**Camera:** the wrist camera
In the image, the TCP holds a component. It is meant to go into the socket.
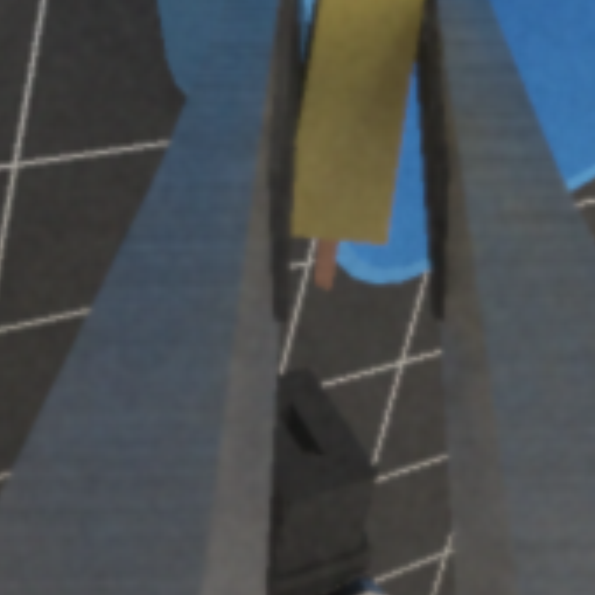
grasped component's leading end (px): (322, 268)
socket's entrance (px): (299, 430)
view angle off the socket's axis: 47°
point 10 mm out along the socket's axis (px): (316, 354)
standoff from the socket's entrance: 25 mm
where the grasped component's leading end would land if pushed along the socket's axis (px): (276, 471)
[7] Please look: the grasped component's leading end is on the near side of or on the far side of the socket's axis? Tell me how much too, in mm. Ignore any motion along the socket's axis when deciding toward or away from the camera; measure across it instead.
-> 6 mm to the near side
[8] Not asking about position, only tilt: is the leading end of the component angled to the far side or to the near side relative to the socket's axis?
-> far side
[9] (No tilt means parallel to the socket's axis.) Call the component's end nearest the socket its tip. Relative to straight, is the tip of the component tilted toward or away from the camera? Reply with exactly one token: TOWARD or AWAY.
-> AWAY
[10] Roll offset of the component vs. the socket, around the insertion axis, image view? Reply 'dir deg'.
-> cw 29
